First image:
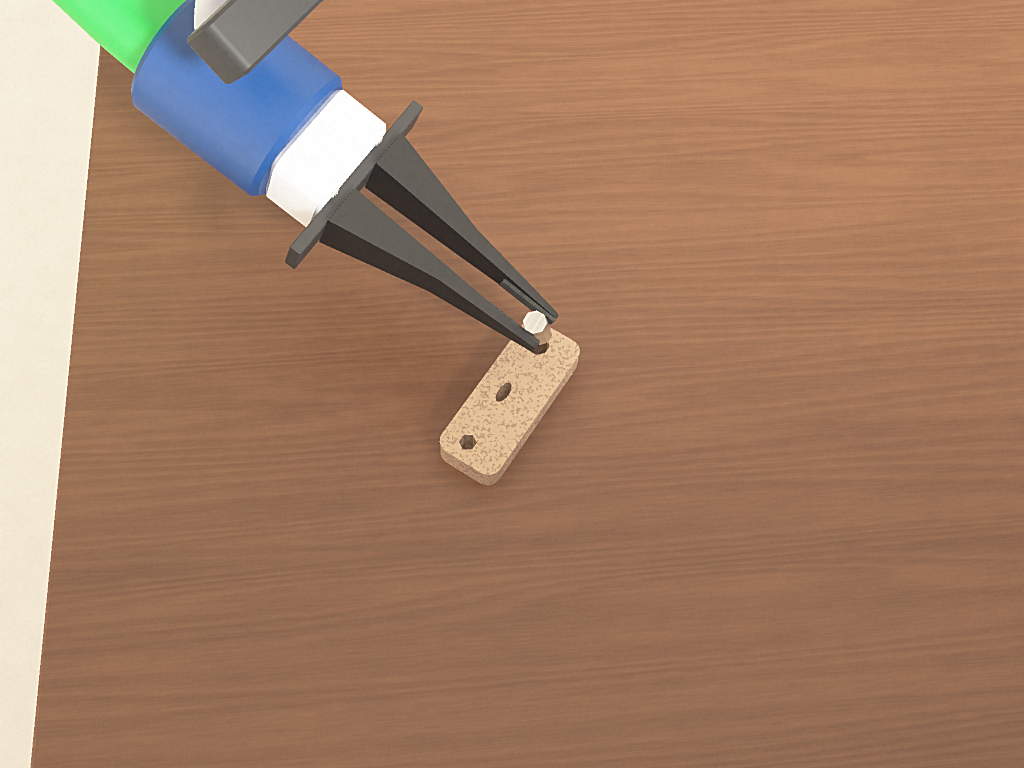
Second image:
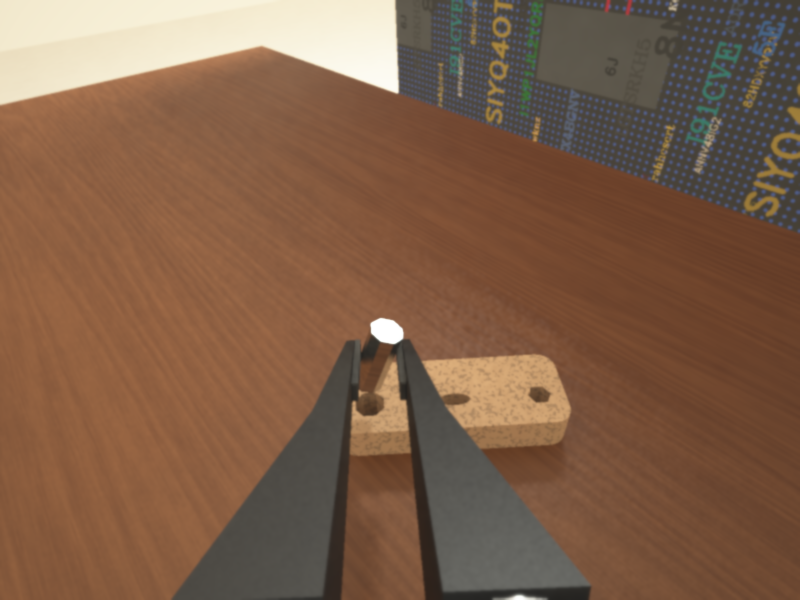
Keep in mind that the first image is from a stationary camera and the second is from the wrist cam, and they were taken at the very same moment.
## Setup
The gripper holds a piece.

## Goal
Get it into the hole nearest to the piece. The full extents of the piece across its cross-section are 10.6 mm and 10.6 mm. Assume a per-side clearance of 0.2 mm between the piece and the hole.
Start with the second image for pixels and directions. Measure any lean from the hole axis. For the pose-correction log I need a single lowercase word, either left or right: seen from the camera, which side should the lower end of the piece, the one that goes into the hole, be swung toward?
right
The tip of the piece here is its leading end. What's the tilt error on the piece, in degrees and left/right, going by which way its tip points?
19° left
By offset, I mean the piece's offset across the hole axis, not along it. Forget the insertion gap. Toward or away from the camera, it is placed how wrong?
Too far away from the camera
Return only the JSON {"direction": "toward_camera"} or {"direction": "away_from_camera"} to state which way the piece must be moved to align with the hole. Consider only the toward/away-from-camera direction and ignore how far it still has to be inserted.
{"direction": "toward_camera"}
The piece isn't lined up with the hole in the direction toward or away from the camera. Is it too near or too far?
Too far
